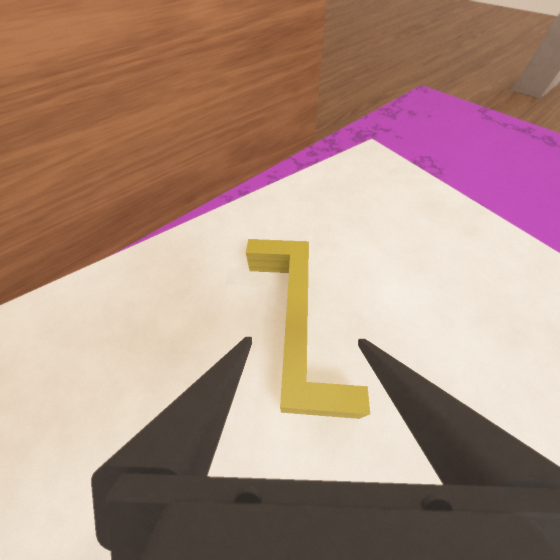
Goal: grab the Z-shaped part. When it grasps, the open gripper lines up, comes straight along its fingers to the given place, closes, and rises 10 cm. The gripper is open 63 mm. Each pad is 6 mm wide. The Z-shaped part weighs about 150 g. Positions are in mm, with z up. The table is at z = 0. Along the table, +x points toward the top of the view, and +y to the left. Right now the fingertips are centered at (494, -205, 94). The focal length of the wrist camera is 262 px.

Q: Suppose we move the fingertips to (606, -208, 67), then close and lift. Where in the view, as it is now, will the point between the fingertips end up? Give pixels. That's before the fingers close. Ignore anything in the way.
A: (300, 233)

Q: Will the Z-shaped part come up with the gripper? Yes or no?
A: No
